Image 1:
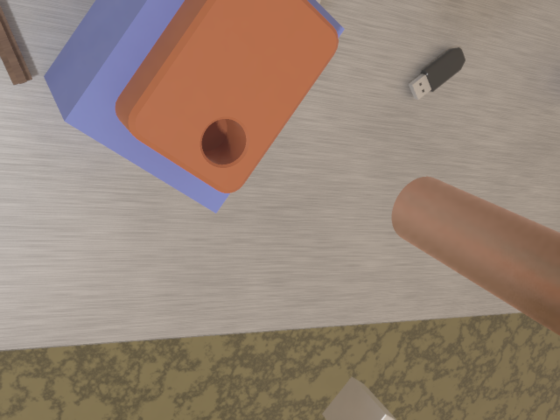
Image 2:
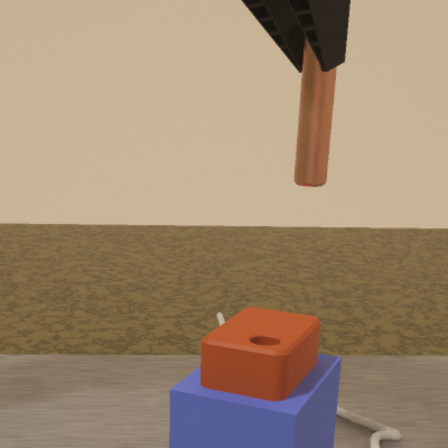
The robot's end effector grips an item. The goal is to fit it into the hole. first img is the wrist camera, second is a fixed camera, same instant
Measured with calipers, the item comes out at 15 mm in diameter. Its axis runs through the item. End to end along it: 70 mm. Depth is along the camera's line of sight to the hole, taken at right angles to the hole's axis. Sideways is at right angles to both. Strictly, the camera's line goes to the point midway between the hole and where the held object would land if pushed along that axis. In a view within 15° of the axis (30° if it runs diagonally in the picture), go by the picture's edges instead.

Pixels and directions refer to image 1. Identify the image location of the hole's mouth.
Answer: [225, 142]
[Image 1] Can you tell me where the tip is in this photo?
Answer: [414, 206]
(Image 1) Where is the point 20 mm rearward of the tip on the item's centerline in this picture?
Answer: [480, 241]
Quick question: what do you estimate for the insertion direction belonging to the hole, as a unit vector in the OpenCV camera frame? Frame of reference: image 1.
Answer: [-0.42, -0.32, 0.85]
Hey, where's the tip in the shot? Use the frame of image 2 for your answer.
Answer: [309, 185]
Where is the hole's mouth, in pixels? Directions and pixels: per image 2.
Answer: [265, 339]
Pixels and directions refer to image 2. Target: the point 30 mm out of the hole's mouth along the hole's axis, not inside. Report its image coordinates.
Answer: [268, 280]
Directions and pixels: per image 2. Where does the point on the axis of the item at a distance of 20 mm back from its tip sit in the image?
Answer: [313, 140]
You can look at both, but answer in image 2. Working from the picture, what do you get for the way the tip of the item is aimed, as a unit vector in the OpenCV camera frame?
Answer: [-0.03, 0.95, 0.32]
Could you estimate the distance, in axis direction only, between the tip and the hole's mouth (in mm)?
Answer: 74.2
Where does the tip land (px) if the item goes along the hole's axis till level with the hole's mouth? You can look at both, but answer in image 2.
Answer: [298, 336]
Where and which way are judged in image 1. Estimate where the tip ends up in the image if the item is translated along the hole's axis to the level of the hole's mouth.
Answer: [276, 133]
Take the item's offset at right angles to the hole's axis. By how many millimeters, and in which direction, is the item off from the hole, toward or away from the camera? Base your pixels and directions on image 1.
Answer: 14.4 mm away from the camera
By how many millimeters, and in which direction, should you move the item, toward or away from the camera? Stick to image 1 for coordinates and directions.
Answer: 14.4 mm toward the camera
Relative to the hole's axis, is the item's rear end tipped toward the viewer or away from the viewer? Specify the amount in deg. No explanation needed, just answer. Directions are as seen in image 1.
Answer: 1° away
